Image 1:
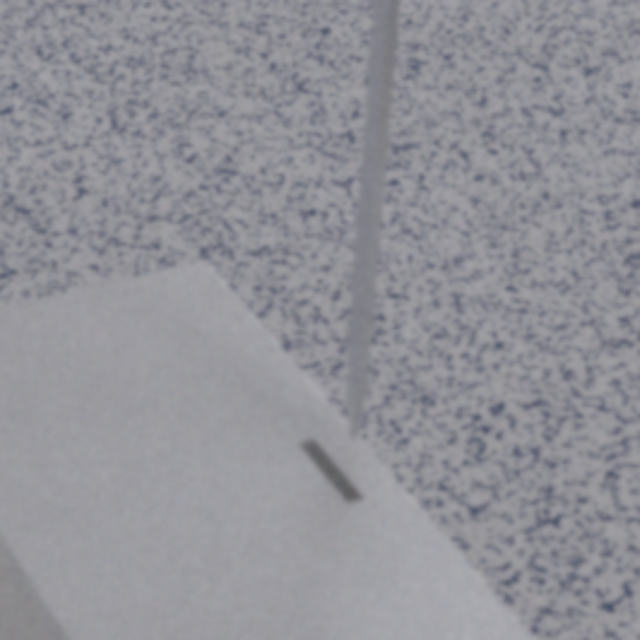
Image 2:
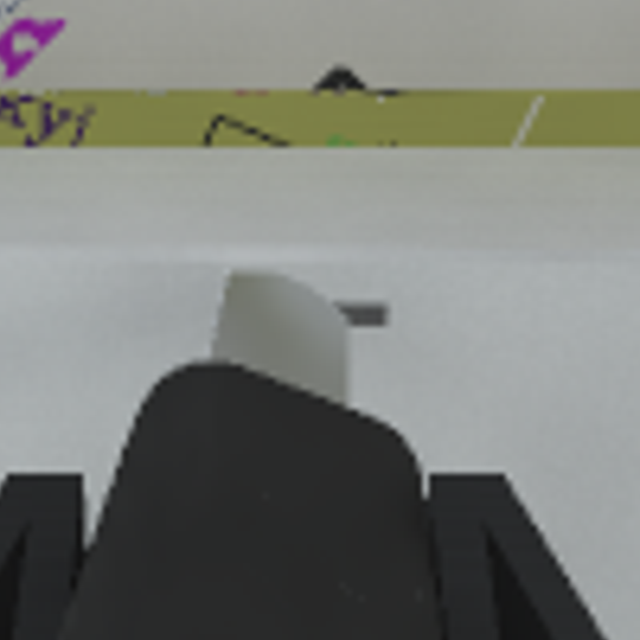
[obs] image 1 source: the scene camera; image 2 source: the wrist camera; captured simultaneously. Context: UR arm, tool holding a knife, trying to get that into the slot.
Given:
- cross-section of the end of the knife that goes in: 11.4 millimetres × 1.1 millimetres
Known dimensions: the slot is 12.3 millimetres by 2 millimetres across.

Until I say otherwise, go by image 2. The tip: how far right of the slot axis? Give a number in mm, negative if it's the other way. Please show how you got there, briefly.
Tip at (288, 280), slot at (322, 315)
Gap along the axis ≈ 2.0 mm
Pushed straight in, it lands at (288, 274)
Its miss has a component of 32.2 px left
Scale that way ≈ 10.59 px/mm
Offset = 32.2 / 10.59 = 3.0 mm
=> -3.0

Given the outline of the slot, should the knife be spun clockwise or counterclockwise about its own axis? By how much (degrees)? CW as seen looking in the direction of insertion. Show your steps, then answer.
Across its tip, its midline runs from (270, 273) to (306, 287)
Matched to the slot, that would run from (269, 280) to (308, 280)
So it's rolled about 21° clockwise
=> Counterclockwise, 21°

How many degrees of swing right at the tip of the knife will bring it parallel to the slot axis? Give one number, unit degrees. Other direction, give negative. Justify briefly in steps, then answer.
Tip at (288, 280)
50 mm back along its center line: (273, 429)
If it were straight, that would be at (293, 470)
The difference has a component of 17.9 px left
At about 14.06 px/mm, that's 17.9 / 14.06 = 1.3 mm
Its rear end leans asin(1.3 / 50) = 1° that way, so its tip points right
=> -1

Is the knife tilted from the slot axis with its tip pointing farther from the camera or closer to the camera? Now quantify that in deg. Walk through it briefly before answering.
If it were straight, the knife would be seen about 16° from end-on
It's seen about 12° from end-on
Its rear end leans 16 - 12 = 4° closer to the camera, so its tip points farther from the camera
=> Farther, 4°

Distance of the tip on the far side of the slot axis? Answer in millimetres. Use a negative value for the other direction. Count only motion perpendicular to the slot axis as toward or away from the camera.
-4.1

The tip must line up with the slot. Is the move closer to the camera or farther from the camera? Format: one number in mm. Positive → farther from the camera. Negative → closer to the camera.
4.1

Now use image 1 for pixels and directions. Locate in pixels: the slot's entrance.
(330, 470)

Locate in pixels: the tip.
(352, 430)

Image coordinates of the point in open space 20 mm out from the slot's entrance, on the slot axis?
(335, 302)

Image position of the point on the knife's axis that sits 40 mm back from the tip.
(381, 65)

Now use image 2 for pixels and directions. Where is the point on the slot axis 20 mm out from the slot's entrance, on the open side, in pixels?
(327, 381)

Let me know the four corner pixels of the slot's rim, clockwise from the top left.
(257, 305), (388, 305), (387, 325), (257, 324)

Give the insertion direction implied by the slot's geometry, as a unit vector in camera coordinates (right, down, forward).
[0.01, -0.26, 0.97]

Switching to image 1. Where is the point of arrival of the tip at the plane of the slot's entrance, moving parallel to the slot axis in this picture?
(351, 446)
